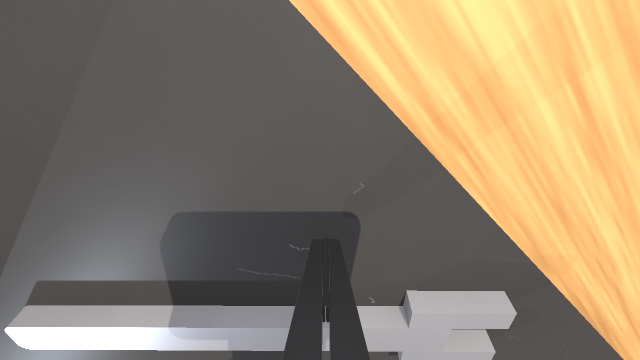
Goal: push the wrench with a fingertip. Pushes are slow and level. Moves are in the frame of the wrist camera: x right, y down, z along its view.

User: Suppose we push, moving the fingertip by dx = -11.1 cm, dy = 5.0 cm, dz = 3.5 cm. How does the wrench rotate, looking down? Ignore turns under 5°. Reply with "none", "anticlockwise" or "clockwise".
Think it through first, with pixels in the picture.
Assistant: The push goes from (325, 244) to (64, 344).
In the picture, it goes mostly left.
The center of mass is at (277, 328).
The push's line passes above the center of mass.
Pushing left, above the center of mass, turns it counterclockwise.
Answer: anticlockwise

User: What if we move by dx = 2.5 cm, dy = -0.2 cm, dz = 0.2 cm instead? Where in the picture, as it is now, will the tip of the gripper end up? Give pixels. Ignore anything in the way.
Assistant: (402, 235)

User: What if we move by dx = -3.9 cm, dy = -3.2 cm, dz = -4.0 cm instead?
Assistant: (122, 120)

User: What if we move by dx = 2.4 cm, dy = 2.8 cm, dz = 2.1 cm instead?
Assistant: (388, 305)
